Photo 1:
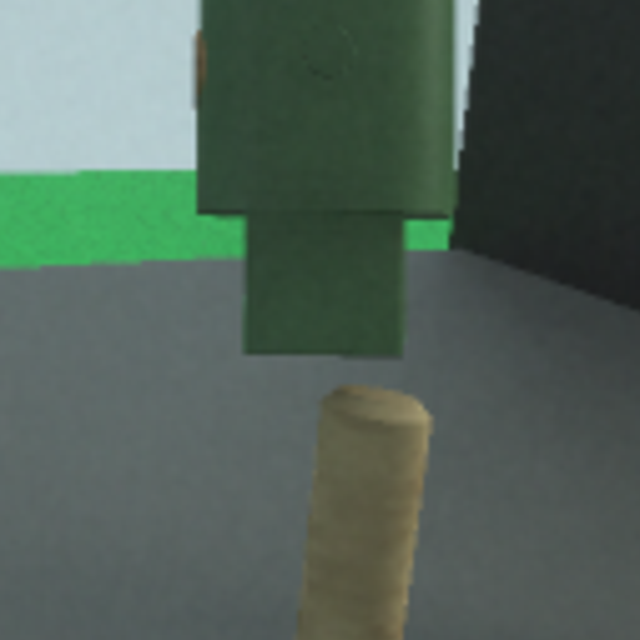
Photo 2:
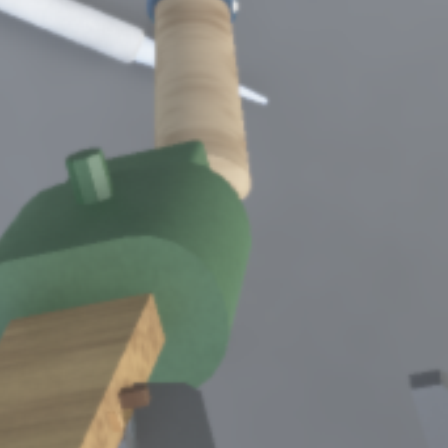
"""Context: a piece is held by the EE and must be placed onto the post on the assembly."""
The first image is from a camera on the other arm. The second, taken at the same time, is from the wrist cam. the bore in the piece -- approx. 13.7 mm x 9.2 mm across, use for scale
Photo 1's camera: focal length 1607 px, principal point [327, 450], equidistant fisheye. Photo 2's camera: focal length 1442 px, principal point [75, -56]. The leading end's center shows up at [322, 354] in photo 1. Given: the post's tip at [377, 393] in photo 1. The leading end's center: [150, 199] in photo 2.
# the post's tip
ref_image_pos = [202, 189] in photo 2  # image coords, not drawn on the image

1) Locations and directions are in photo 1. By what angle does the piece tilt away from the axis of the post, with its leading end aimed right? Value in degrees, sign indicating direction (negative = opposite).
5

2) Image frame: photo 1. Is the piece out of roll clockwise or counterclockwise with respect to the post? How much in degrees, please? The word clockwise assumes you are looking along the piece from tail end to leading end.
20 deg counterclockwise

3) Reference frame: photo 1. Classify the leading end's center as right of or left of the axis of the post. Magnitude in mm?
7 mm left

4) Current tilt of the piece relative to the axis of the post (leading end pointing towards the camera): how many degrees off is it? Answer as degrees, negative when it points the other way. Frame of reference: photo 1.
13

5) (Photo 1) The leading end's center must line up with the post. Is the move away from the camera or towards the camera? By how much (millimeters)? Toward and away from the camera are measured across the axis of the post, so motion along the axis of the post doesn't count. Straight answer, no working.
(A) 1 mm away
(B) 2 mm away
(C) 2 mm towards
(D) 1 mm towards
C

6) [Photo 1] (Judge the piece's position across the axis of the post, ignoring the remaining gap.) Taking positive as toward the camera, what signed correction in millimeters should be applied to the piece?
+2 mm
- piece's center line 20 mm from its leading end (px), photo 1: [325, 176]
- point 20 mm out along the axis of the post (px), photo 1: [398, 217]
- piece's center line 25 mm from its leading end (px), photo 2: [115, 270]
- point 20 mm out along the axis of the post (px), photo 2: [207, 275]
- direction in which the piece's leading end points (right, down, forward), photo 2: [0.20, -0.15, 0.97]
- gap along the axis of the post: 3 mm
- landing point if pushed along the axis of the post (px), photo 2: [150, 186]
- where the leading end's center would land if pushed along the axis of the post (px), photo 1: [319, 382]

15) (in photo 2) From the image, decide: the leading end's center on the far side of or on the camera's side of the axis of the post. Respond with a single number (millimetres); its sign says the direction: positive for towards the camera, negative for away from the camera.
1

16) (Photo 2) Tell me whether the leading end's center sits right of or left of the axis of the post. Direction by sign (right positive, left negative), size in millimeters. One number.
-7
